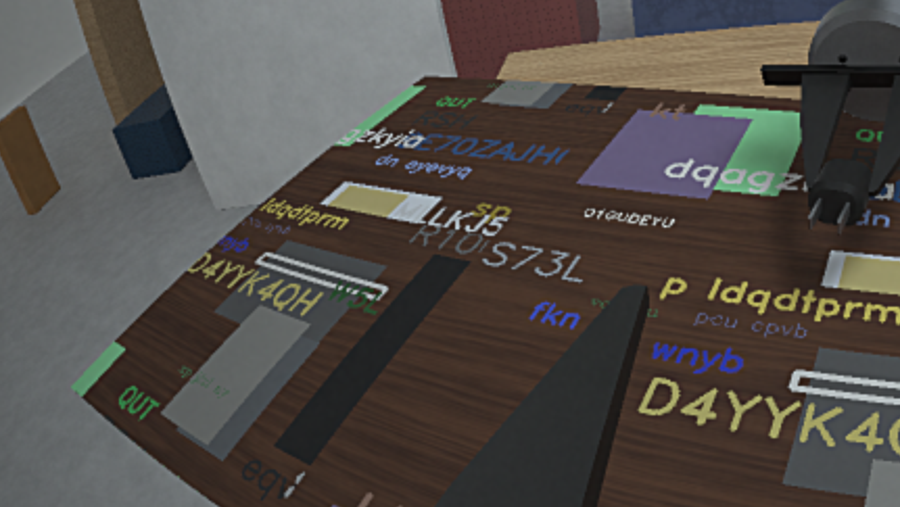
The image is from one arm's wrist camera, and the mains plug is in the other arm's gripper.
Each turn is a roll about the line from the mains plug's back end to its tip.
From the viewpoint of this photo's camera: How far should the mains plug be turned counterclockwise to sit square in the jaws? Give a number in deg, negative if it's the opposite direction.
+5
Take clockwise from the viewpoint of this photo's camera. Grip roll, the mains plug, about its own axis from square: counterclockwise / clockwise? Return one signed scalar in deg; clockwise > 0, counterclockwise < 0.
+5
